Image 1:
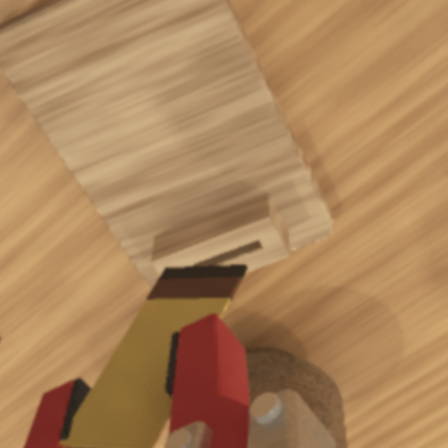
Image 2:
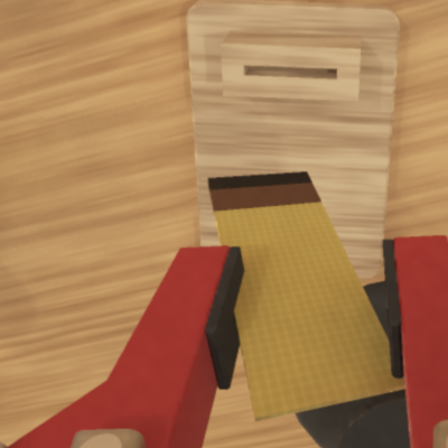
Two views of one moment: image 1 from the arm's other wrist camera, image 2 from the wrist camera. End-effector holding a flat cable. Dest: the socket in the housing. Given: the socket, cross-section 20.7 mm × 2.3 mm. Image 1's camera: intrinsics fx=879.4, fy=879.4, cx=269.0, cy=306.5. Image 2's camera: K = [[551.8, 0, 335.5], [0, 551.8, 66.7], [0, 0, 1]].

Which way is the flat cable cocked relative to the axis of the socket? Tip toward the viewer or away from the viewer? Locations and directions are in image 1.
Toward
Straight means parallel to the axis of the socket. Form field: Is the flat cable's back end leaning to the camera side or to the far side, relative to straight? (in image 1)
The back end leans 7° to the far side.
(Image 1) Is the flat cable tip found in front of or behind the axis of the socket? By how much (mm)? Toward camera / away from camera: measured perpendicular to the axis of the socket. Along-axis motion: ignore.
In front, 13.9 mm
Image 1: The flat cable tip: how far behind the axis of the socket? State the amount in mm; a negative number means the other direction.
-13.9
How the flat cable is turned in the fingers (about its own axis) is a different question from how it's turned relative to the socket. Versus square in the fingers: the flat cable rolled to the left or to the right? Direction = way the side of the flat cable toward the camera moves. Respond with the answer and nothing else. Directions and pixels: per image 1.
Right
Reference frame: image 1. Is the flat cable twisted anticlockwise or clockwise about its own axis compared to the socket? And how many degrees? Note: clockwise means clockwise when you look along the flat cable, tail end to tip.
Clockwise, 6°
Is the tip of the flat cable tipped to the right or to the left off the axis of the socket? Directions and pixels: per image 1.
Right
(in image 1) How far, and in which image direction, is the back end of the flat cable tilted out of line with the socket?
19° to the left
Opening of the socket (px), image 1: [220, 259]
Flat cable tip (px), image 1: [205, 267]
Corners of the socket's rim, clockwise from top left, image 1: [179, 270], [258, 240], [262, 248], [184, 276]
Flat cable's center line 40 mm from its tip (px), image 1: [122, 413]
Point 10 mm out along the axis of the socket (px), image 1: [219, 285]
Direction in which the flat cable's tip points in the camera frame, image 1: [0.32, -0.68, 0.66]
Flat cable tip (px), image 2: [258, 176]
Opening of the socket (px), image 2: [290, 72]
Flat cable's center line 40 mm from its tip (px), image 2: [317, 346]
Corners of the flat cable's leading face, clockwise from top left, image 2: [207, 177], [307, 171], [306, 176], [207, 182]
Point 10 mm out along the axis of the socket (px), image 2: [285, 90]
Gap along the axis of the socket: 21.5 mm
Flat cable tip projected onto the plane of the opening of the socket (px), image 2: [273, 127]
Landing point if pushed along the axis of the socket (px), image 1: [209, 209]
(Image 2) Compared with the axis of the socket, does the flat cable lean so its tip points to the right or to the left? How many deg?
Left, 20°
